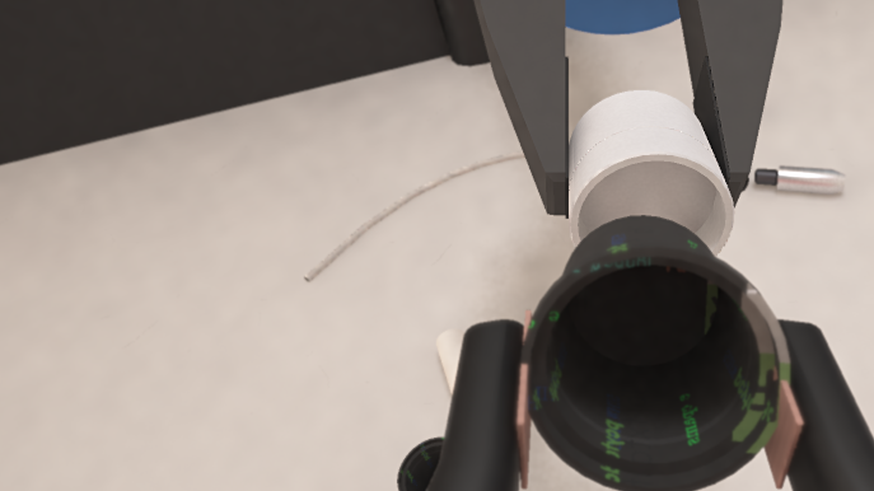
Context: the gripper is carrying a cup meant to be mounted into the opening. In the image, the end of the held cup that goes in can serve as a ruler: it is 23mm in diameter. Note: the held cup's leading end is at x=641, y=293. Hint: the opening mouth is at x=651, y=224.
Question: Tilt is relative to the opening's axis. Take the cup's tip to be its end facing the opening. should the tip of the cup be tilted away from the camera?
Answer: no
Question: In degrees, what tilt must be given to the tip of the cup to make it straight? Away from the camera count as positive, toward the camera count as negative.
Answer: -22°
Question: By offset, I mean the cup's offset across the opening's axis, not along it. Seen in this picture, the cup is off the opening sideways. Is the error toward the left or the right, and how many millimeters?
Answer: Toward the left, 4 mm
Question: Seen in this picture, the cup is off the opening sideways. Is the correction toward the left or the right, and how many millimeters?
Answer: Toward the right, 4 mm
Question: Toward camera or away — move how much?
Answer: 13 mm away from the camera.
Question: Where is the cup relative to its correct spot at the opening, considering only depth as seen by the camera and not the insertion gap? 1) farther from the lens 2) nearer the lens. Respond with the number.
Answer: 2
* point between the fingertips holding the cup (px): x=639, y=342
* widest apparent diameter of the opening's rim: 148 px
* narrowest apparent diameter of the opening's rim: 118 px
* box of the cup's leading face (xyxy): [561, 215, 723, 368]
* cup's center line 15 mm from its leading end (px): x=647, y=340
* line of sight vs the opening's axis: 37 degrees
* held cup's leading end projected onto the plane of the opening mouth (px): x=622, y=171
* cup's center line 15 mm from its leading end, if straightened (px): x=654, y=379
